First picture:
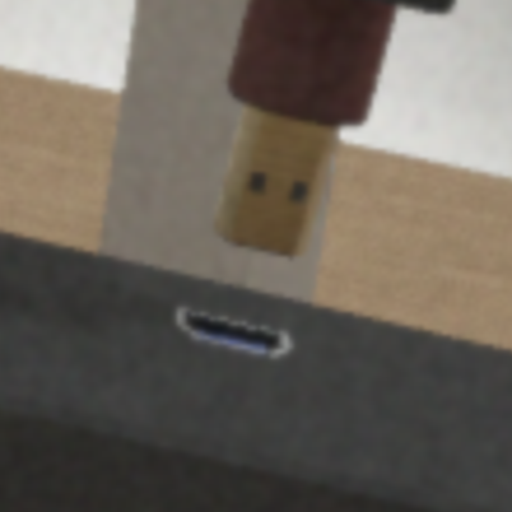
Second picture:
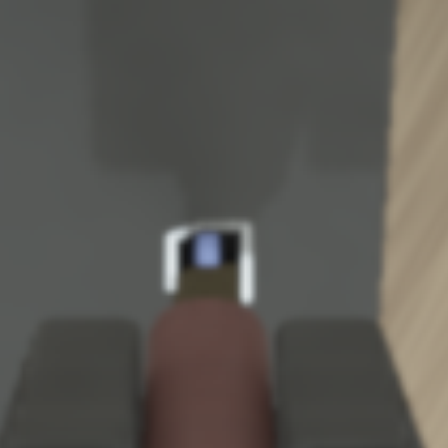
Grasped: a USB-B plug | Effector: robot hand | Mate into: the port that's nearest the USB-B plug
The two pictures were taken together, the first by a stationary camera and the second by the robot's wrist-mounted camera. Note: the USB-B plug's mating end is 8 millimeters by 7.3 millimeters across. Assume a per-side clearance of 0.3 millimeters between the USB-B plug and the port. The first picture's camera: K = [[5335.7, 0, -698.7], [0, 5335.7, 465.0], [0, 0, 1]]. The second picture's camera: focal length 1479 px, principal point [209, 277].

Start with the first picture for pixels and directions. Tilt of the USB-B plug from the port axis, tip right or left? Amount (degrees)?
0°
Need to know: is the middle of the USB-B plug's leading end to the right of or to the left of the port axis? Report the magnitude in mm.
0 mm
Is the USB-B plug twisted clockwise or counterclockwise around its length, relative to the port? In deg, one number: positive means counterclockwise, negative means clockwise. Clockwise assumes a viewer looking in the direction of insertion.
0
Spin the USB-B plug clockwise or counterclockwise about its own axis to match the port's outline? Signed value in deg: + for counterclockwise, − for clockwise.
0
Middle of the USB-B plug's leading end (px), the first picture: [259, 242]
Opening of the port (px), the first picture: [233, 334]
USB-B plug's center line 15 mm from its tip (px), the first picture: [304, 73]
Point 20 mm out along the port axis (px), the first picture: [292, 111]
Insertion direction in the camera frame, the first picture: [-0.20, 0.94, 0.28]
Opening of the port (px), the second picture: [209, 262]
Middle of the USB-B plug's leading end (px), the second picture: [207, 296]
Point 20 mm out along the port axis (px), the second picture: [209, 346]
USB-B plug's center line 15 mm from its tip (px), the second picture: [208, 364]
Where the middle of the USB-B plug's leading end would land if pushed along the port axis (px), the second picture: [207, 263]
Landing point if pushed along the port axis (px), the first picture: [235, 335]
